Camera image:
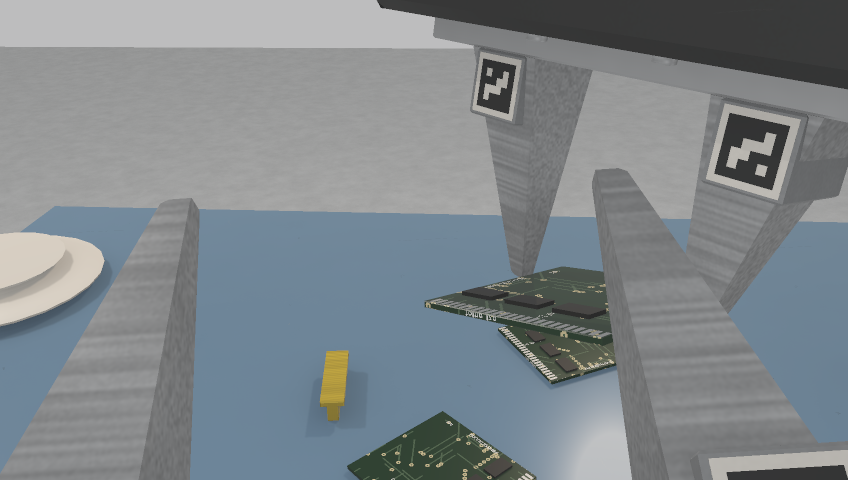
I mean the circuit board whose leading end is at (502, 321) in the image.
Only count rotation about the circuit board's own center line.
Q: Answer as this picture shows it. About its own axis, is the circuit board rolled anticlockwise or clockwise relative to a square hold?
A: Anticlockwise
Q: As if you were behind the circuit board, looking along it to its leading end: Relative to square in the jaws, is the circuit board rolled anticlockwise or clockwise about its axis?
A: Clockwise
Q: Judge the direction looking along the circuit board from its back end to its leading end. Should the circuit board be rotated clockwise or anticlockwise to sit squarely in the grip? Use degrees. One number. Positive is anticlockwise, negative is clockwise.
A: +14
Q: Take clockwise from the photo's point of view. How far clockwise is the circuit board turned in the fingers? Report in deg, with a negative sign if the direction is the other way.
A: -14
